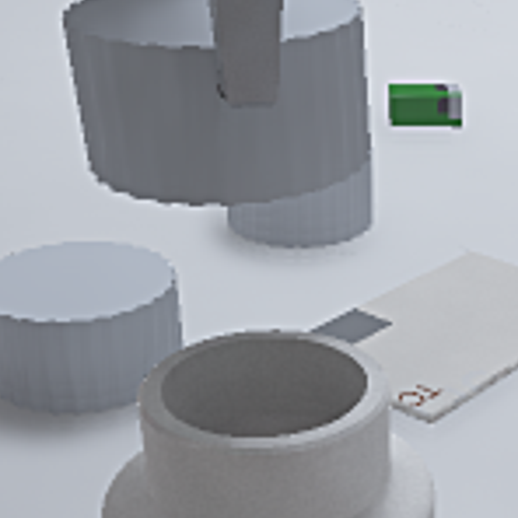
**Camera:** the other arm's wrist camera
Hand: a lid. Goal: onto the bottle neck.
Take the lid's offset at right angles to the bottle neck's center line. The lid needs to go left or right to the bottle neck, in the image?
Right
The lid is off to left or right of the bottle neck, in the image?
Left
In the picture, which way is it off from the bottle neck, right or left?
left
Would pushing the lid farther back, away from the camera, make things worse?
Yes
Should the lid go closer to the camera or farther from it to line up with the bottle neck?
Closer
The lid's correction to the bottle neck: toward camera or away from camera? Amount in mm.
Toward camera, 24 mm.
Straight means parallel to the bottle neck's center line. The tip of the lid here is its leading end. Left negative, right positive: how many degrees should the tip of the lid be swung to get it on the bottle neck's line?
-2.6°
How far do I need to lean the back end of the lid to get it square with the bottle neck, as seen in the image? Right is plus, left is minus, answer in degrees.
2.6°
